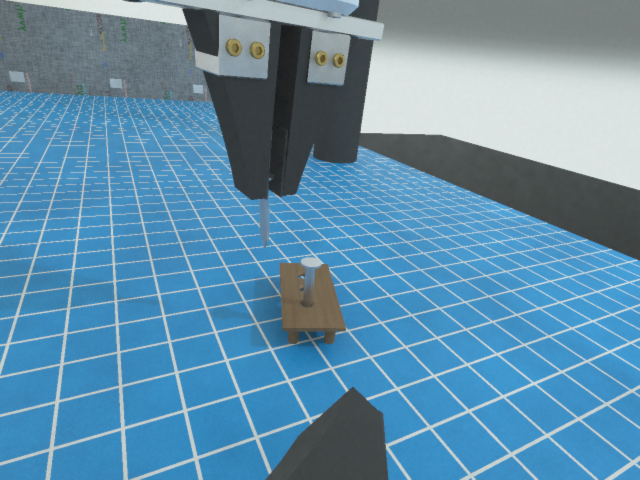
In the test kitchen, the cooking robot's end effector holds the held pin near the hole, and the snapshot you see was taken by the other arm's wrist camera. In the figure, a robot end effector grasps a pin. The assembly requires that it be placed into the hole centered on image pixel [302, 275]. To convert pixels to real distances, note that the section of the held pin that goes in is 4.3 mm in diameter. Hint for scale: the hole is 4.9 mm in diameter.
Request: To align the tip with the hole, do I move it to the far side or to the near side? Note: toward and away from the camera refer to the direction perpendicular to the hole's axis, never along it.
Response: far side
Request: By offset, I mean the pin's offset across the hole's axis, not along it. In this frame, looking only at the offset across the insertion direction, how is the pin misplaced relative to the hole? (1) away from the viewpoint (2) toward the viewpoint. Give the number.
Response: 2
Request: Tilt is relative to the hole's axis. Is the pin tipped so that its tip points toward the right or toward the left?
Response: Its tip points toward the right.
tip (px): (265, 247)
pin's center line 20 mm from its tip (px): (264, 205)
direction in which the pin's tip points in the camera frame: [-0.05, 0.88, 0.47]
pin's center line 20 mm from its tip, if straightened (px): (266, 205)
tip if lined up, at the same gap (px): (306, 231)
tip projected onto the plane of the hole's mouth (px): (263, 295)
